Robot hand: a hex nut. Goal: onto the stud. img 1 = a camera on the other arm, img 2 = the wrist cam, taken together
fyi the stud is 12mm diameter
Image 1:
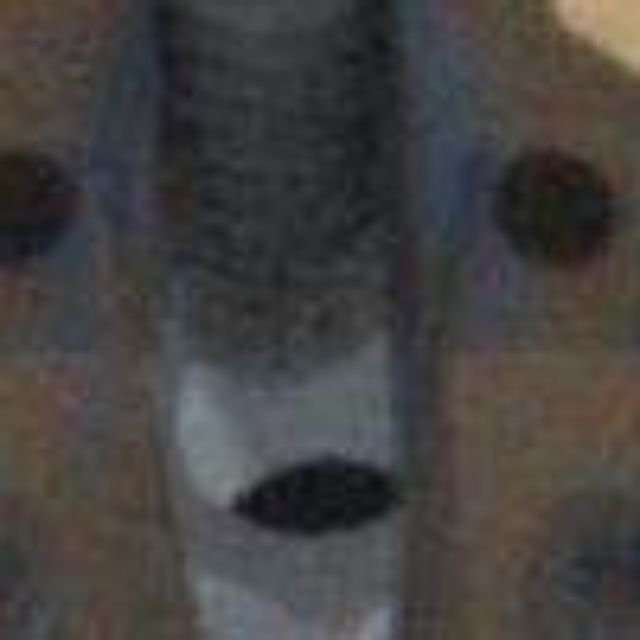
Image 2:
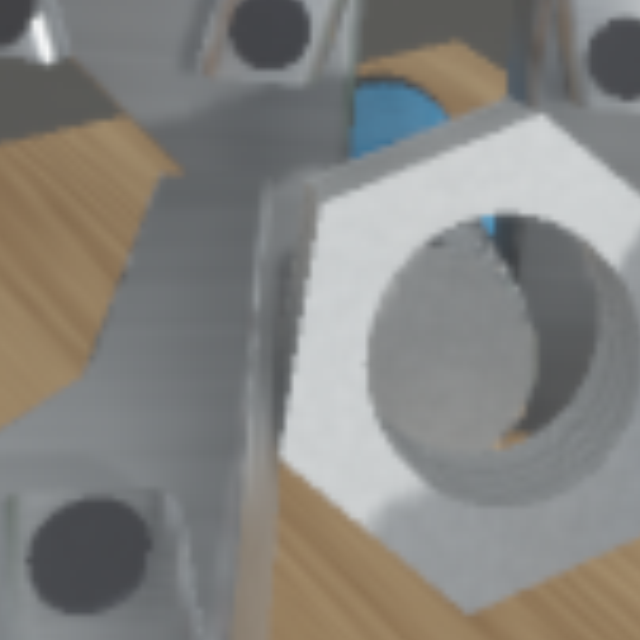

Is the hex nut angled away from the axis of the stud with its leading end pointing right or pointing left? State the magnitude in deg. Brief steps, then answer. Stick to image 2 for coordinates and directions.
Leading end at (473, 318)
10 mm back along its center line: (505, 358)
If it were straight, that would be at (489, 359)
The difference has a component of 16.0 px right
At about 21.57 px/mm, that's 16.0 / 21.57 = 0.7 mm
Its rear end leans asin(0.7 / 10) = 4° that way, so its leading end points left
So: 4° left
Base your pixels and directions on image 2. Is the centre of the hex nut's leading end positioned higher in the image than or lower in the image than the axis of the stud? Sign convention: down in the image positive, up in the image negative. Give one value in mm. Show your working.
Leading end at (473, 318), stud at (428, 360)
Gap along the axis ≈ 4.4 mm
Pushed straight on, it lands at (468, 302)
Its miss has a component of 57.0 px up in the image
Scale that way ≈ 19.86 px/mm
Offset = 57.0 / 19.86 = 2.9 mm
So: -2.9
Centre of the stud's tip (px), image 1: (271, 289)
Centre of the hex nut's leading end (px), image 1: (313, 412)
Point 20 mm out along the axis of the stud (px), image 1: (275, 595)
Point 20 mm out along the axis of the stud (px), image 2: (451, 456)
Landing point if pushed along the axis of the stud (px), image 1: (312, 341)
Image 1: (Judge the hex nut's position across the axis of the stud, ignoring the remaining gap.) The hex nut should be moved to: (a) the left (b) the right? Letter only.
a
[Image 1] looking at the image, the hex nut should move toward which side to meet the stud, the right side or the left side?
the left side
